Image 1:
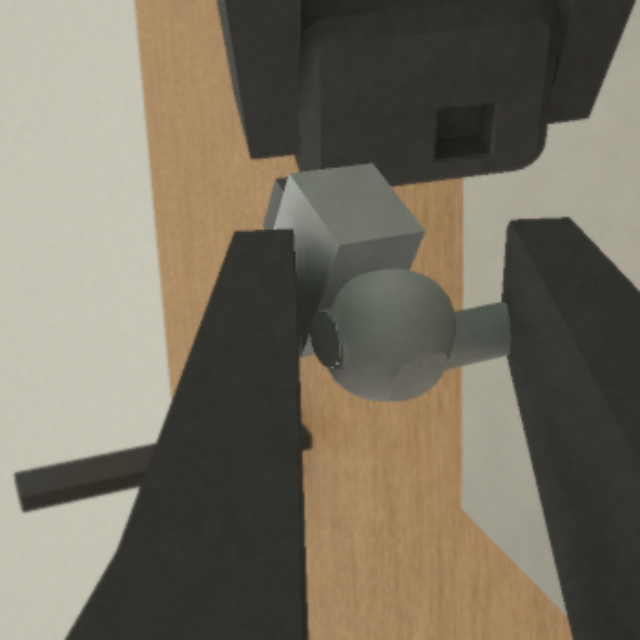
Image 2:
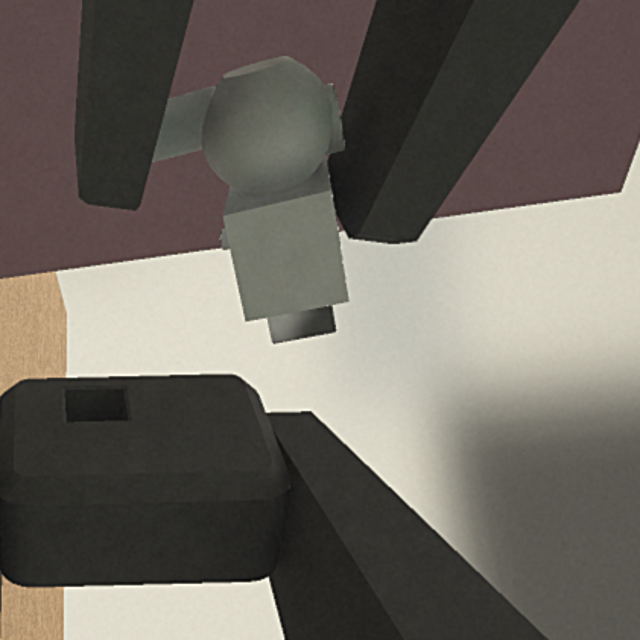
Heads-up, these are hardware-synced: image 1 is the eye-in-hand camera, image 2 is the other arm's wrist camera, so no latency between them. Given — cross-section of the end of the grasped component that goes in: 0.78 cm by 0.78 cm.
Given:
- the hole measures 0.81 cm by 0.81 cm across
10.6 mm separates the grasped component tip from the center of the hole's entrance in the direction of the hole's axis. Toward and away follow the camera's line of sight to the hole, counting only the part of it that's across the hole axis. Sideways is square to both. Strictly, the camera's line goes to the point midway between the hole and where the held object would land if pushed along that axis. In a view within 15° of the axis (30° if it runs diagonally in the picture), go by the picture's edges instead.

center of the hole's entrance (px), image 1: x=465, y=133
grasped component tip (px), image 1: x=294, y=197
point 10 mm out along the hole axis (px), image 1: x=488, y=171
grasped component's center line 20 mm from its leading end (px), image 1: x=367, y=304
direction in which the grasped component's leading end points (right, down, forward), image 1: [-0.44, -0.67, 0.59]
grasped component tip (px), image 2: x=303, y=327
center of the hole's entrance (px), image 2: x=95, y=402
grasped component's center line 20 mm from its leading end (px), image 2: x=274, y=171
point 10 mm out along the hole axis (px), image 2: x=96, y=336
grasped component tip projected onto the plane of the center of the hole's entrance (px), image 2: x=292, y=398
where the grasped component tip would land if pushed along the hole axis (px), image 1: x=280, y=154
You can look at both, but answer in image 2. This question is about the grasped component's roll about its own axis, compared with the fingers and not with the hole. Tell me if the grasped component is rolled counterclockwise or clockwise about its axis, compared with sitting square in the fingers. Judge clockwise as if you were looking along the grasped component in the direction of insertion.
clockwise
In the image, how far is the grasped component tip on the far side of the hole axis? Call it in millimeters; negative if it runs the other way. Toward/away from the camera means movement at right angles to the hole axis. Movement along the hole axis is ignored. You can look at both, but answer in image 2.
+4.8
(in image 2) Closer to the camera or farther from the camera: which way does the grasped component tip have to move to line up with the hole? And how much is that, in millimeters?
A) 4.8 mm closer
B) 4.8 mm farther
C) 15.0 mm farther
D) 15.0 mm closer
A
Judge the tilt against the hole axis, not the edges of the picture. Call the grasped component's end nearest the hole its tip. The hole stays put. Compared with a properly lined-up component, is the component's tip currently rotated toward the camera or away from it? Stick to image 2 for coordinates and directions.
The tip is rotated 7° toward the camera.
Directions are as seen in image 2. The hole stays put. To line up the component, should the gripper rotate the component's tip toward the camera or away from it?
Rotate the tip 7° away from the camera.
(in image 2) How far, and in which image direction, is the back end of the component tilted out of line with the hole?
17° to the left
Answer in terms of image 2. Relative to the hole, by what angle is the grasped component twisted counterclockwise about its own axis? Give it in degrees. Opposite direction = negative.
-13
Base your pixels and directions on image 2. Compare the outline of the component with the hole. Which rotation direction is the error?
Clockwise
